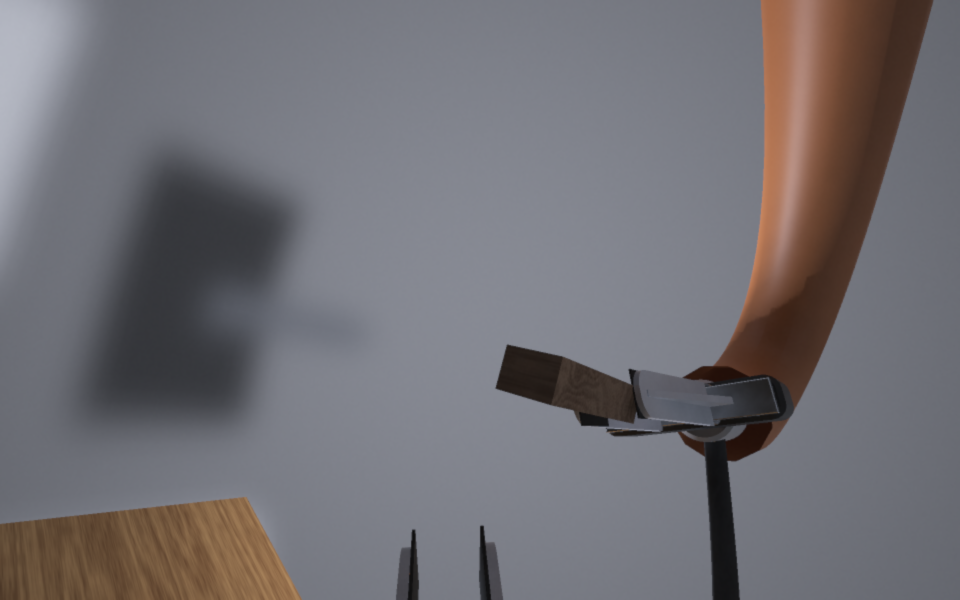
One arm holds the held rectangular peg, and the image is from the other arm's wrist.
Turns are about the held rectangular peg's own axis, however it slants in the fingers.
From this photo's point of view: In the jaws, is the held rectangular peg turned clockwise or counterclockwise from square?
Clockwise
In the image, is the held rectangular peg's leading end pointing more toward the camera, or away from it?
Toward
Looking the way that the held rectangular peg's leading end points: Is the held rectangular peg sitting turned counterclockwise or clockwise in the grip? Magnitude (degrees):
22° counterclockwise
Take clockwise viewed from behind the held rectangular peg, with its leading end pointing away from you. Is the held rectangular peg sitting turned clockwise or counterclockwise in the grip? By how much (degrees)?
22° counterclockwise
